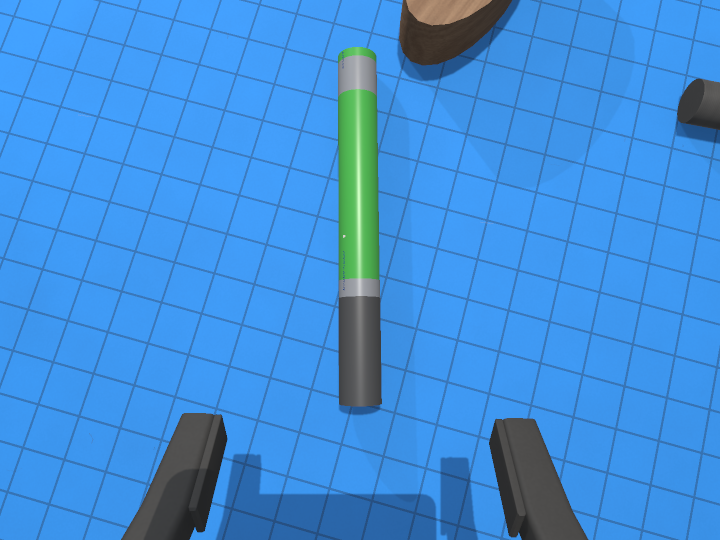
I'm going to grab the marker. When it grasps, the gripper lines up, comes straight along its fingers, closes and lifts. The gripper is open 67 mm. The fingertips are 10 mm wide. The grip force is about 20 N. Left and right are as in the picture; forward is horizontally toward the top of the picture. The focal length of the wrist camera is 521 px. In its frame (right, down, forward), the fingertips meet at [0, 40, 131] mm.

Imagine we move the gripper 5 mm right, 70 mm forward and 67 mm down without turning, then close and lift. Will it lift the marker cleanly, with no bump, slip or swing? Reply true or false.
true

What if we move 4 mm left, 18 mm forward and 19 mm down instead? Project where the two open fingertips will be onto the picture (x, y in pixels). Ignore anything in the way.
[231, 352] and [460, 355]

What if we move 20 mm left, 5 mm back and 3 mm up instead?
[139, 451] and [414, 455]

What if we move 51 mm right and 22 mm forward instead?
[425, 338] and [686, 343]

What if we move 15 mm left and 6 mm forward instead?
[166, 401] and [431, 406]

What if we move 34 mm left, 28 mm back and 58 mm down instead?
[167, 480] and [356, 483]

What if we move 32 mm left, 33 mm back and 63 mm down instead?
[176, 494] and [362, 497]

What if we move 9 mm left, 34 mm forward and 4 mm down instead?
[201, 293] and [450, 297]

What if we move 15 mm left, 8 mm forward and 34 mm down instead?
[207, 382] and [417, 386]
